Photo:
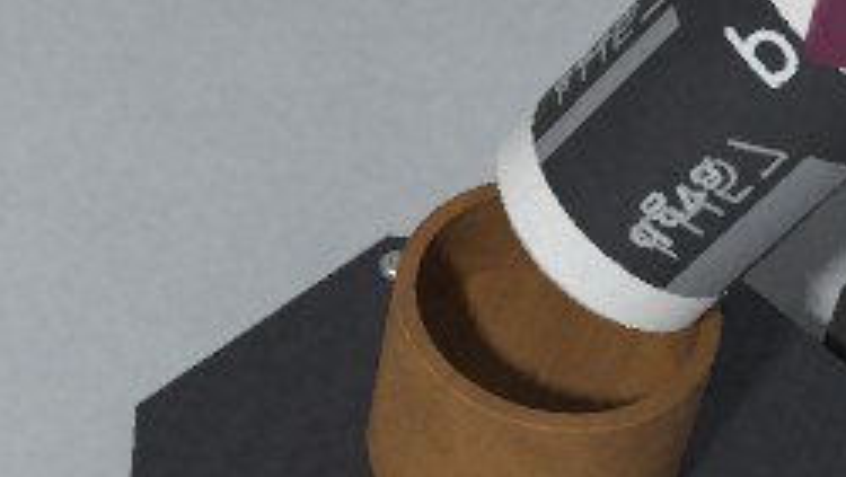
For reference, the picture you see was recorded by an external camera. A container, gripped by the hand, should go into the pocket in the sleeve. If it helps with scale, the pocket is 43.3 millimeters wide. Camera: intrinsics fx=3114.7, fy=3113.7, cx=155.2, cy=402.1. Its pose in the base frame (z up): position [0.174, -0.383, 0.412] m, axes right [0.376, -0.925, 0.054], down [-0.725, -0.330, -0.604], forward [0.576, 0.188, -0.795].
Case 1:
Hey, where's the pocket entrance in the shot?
(558, 299)
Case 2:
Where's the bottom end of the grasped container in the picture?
(595, 231)
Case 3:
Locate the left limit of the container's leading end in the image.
(501, 164)
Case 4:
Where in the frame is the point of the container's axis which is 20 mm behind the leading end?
(681, 149)
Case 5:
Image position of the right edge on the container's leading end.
(688, 297)
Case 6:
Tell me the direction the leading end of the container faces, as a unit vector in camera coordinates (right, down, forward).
[-0.53, 0.56, 0.64]
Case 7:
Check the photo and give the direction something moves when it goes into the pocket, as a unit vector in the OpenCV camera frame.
[-0.05, 0.60, 0.80]
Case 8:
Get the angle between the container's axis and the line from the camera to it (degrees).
57.9°
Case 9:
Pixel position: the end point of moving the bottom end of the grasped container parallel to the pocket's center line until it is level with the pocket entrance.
(584, 273)
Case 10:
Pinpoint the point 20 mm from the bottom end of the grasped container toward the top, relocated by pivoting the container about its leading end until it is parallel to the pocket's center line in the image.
(618, 141)
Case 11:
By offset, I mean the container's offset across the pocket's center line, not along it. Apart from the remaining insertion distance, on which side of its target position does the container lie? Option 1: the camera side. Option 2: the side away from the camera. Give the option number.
2
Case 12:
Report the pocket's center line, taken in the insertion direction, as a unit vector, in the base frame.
[0.00, 0.00, -1.00]
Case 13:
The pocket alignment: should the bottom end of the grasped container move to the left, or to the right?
Left
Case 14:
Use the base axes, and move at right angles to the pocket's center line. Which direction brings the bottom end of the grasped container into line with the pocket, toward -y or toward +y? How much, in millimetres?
+y, 2 mm
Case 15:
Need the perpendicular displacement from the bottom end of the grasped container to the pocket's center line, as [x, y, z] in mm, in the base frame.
[-6.5, 2.2, 0.0]
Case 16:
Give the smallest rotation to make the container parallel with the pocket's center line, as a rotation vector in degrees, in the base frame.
[-25, -14, 0]
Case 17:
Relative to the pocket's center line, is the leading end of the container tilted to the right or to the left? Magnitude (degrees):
Left, 26.6°
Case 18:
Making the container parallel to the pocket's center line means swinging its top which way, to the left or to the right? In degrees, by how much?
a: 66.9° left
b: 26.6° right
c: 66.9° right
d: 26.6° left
d
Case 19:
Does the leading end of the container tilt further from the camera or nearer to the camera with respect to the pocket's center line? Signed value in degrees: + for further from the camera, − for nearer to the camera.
-11.6
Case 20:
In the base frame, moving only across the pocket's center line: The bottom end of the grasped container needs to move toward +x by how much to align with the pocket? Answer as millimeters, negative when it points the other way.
-6
